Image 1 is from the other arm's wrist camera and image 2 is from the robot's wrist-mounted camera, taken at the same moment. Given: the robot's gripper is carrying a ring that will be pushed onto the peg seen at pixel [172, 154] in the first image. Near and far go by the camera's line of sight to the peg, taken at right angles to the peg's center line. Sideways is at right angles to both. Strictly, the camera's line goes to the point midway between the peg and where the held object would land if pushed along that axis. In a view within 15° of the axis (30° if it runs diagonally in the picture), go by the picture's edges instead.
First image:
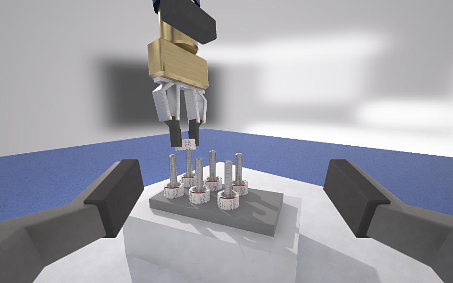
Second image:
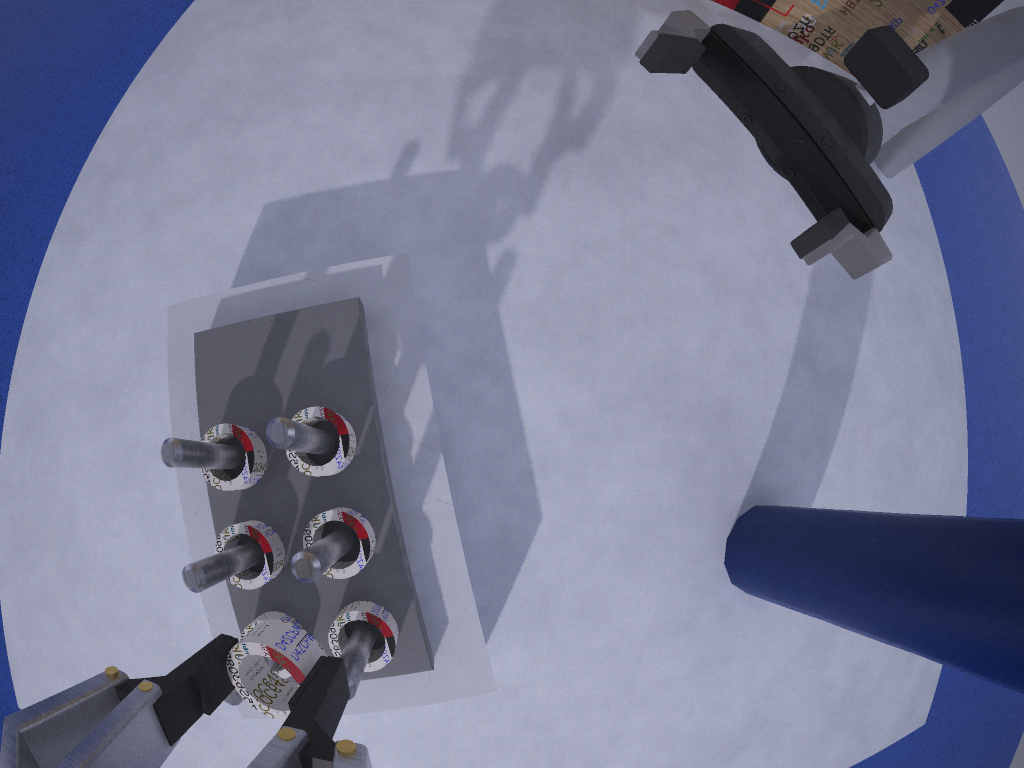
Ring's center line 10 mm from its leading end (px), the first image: (185, 143)
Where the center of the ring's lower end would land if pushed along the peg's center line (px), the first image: (185, 153)

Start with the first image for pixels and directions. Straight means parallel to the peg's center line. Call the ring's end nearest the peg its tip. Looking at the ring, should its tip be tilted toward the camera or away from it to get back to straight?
away

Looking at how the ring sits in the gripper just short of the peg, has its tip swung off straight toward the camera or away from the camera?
Its tip has swung 13.6° toward the camera.
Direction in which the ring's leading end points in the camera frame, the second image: [0.00, 0.00, 1.00]
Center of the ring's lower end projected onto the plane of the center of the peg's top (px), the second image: (294, 651)
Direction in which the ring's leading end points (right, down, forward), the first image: [0.07, 1.00, -0.04]
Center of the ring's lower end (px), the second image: (289, 658)

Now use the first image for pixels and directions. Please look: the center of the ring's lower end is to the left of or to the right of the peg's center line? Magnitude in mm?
21.1 mm right

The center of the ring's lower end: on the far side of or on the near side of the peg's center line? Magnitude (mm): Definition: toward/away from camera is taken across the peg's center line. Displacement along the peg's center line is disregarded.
0.4 mm to the far side

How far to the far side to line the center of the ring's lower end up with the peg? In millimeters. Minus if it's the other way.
-0.4
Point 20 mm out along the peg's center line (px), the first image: (171, 142)
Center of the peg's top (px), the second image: (340, 690)
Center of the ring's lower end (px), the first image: (185, 150)

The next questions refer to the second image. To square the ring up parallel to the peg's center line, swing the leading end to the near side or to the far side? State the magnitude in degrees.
13.5 degrees to the far side

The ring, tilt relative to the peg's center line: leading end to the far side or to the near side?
Near side

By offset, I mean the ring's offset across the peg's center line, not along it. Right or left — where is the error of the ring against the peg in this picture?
Left

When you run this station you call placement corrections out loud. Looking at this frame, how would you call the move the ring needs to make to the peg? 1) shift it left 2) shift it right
2
